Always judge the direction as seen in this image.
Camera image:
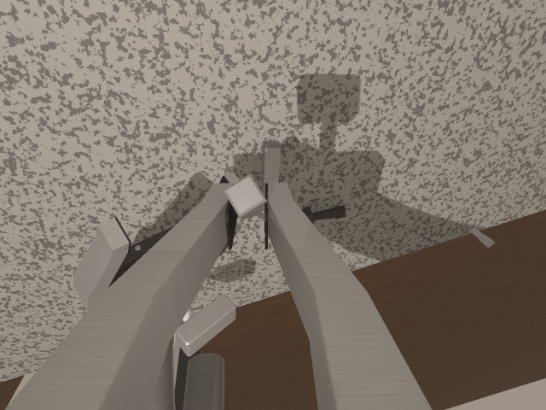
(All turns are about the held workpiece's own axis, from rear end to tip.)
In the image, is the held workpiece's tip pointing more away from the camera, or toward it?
away
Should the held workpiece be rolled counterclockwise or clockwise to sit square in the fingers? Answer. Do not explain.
clockwise
